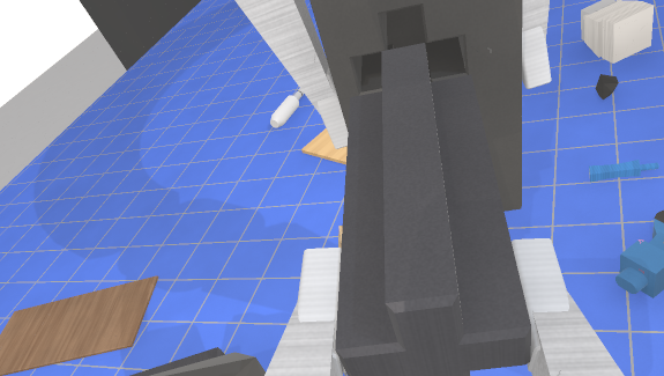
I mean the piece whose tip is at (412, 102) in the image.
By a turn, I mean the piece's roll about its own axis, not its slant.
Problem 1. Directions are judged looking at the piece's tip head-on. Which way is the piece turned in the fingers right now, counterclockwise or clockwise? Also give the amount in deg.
clockwise, 8°
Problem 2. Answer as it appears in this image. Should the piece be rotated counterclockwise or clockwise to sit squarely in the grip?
clockwise
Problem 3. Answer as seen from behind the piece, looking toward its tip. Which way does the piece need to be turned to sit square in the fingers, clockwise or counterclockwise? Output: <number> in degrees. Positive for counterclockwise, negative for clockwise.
-8
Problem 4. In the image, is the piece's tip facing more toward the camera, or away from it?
away
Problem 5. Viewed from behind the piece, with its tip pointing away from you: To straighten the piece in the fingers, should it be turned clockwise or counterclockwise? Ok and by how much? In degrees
clockwise, 8°
